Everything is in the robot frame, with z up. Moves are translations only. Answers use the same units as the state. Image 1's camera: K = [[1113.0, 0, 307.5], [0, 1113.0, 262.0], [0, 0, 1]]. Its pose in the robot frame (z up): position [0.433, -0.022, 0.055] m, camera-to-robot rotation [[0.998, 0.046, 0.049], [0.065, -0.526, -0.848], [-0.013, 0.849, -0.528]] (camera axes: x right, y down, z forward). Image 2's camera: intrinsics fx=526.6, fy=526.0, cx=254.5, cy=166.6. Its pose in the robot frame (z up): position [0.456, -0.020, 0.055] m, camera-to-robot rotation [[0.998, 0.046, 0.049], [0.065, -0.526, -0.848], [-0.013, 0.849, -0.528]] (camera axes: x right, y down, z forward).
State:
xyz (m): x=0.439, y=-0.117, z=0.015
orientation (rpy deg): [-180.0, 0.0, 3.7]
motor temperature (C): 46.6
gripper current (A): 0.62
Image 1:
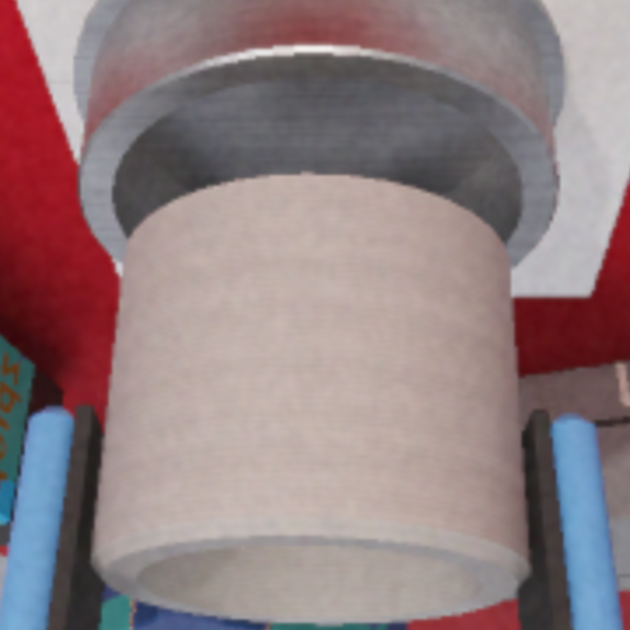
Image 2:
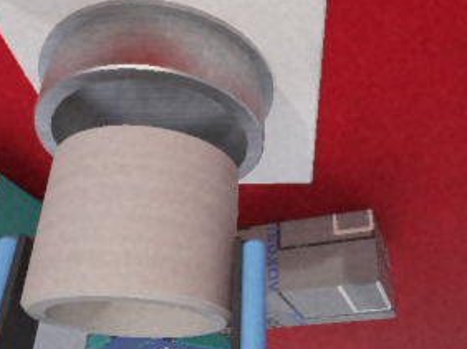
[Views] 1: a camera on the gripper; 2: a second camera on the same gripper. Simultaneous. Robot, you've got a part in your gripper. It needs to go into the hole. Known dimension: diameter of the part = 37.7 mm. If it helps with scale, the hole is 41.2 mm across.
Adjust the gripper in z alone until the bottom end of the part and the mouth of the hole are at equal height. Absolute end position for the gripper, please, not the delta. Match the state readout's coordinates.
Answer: x=0.439, y=-0.117, z=0.008

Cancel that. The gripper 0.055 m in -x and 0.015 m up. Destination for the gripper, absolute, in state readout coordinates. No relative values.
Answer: x=0.384, y=-0.117, z=0.030
